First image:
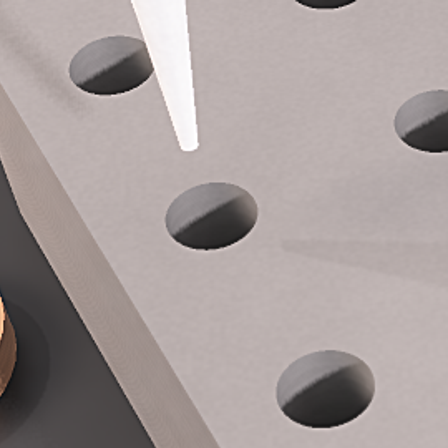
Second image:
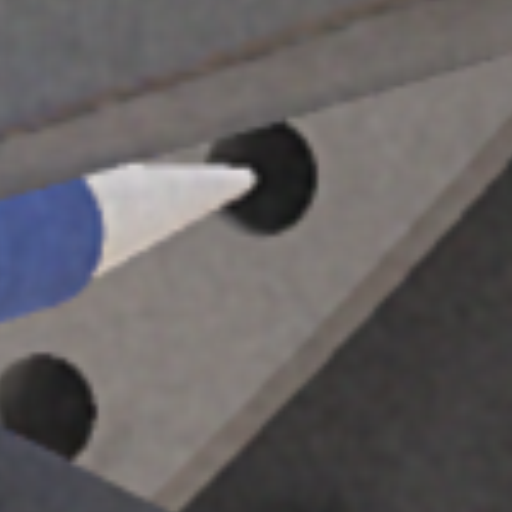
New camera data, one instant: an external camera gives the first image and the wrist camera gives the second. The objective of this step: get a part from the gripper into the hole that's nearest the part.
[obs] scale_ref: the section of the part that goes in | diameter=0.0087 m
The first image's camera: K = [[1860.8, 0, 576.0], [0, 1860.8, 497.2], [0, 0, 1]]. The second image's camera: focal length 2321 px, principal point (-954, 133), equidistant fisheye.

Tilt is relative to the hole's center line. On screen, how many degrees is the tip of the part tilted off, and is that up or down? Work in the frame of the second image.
4°, up

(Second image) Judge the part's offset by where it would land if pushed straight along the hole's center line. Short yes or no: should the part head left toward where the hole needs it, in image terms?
Yes

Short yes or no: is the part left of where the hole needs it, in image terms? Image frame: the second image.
No

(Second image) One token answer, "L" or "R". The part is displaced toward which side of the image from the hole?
R

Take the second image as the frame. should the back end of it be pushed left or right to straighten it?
right
